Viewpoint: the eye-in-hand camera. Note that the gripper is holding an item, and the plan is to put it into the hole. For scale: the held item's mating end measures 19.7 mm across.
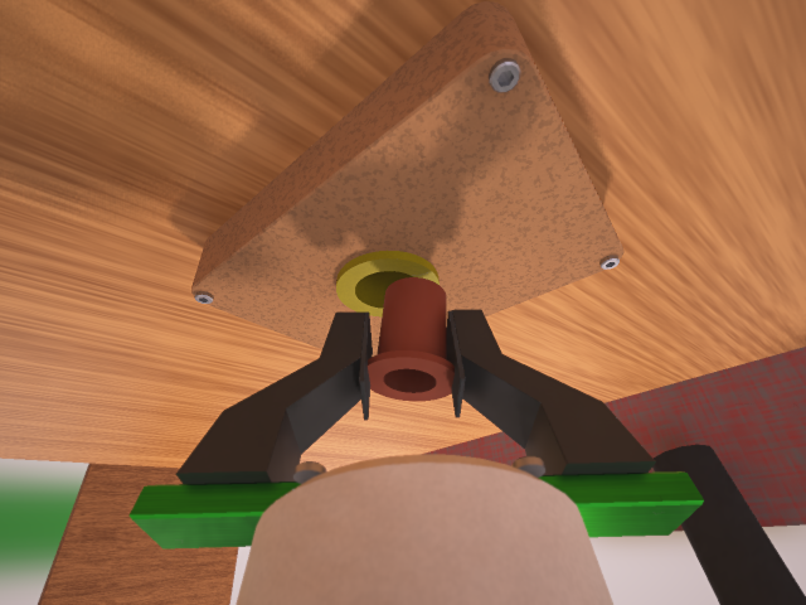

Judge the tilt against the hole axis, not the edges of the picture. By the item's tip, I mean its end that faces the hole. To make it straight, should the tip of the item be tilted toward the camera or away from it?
The tip should be tilted 6° toward the camera.

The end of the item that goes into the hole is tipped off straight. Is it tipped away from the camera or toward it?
away

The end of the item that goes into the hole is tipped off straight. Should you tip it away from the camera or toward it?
toward

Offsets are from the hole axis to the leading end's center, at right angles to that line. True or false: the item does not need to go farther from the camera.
False

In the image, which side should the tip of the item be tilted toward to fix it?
Left

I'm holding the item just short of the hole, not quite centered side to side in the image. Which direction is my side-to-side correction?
Leftward.
